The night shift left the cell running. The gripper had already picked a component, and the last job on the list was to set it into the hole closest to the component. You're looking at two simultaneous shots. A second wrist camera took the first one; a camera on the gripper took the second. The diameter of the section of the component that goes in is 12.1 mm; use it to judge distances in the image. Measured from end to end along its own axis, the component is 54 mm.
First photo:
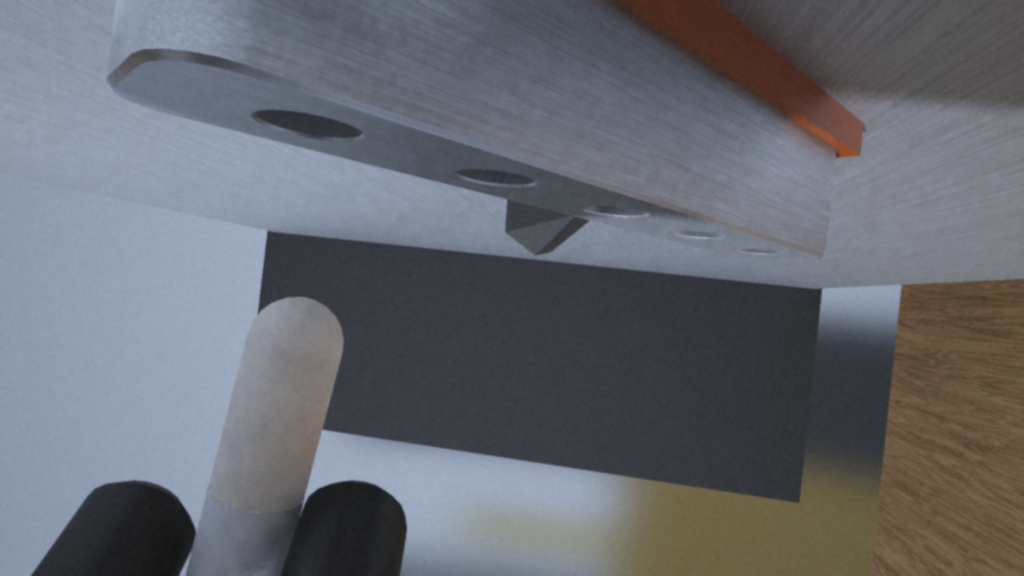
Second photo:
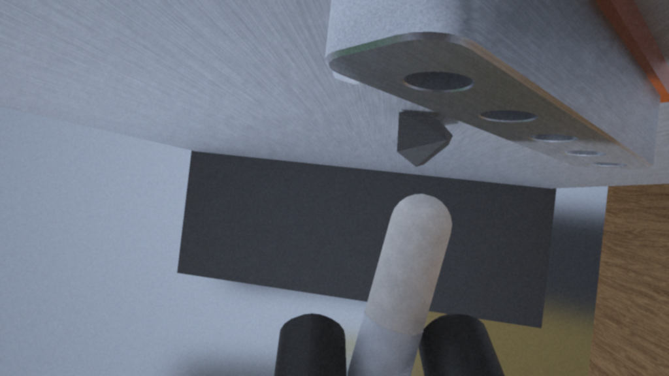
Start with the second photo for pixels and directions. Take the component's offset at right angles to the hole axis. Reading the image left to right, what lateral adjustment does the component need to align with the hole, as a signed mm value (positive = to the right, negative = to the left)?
-1 mm
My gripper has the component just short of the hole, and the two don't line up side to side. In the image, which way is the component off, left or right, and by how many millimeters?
Right, 1 mm
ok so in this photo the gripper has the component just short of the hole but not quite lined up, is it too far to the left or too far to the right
too far to the right
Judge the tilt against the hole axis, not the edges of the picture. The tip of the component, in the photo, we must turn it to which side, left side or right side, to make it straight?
left
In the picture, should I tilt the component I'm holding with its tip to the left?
Yes
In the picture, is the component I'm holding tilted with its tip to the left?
No
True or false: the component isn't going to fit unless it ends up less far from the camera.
True
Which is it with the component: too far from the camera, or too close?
Too far from the camera, 3 mm.
